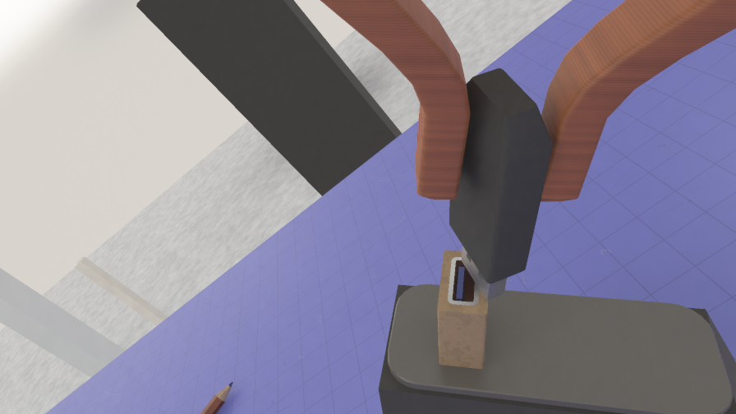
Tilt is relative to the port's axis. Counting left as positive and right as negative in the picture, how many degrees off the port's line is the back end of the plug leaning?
-2°
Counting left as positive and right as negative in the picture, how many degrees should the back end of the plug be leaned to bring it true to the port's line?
2°
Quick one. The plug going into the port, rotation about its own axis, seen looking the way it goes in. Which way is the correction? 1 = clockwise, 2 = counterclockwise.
1
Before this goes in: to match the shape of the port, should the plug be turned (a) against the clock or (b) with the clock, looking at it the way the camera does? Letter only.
b
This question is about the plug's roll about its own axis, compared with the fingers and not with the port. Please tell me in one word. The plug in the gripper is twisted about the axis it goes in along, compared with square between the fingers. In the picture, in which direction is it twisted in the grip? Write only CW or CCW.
CCW
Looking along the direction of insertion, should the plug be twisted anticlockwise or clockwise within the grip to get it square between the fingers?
clockwise
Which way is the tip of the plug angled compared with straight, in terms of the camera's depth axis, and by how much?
Away from the camera, 8°
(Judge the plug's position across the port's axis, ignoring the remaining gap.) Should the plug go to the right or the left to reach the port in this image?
The left
